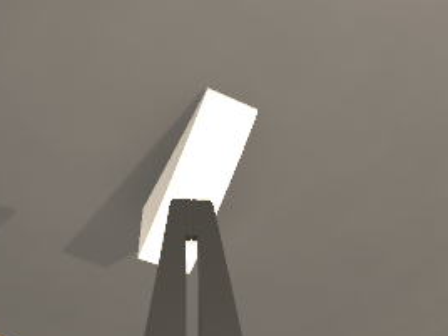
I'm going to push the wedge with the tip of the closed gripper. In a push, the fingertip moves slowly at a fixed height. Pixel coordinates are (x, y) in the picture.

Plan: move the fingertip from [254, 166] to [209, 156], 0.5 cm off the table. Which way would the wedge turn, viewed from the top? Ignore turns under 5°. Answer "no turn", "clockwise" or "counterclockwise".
counterclockwise

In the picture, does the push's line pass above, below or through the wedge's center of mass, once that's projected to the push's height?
Above it

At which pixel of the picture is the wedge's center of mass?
[187, 194]

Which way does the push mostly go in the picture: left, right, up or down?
left
